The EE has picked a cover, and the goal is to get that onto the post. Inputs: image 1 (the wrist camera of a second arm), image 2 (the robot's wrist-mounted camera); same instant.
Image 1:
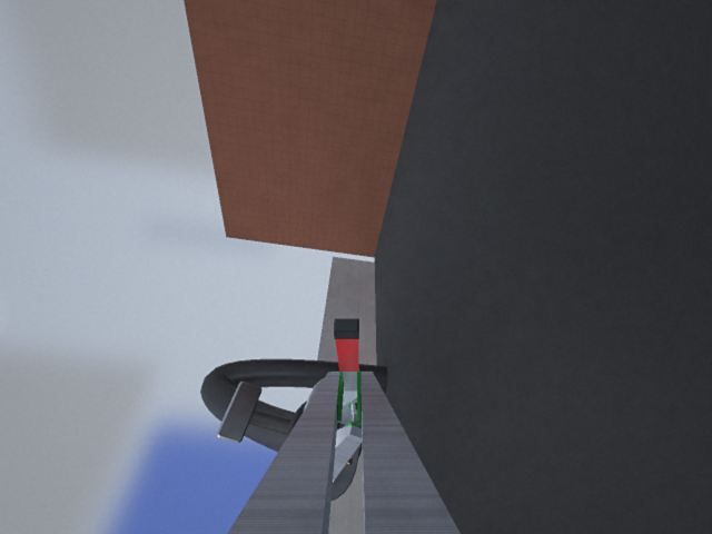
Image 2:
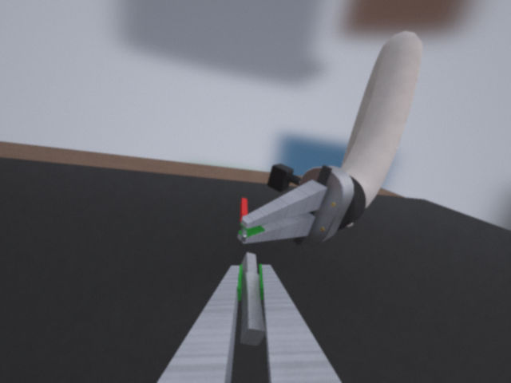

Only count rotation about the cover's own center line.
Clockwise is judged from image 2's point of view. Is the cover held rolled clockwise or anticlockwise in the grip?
clockwise
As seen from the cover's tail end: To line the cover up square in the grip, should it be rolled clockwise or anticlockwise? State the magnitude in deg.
23° anticlockwise
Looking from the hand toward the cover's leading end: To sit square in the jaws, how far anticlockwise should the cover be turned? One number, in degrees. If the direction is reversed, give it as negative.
23
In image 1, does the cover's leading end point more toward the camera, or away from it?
toward
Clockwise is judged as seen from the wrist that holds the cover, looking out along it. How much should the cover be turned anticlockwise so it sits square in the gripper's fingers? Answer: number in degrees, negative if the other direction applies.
23
